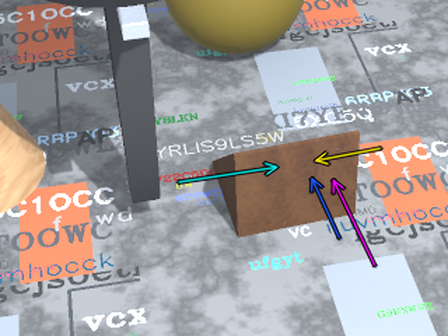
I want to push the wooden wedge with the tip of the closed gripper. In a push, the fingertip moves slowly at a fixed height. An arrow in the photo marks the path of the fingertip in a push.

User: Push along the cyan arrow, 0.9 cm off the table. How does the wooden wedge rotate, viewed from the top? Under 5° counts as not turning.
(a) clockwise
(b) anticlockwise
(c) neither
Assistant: a
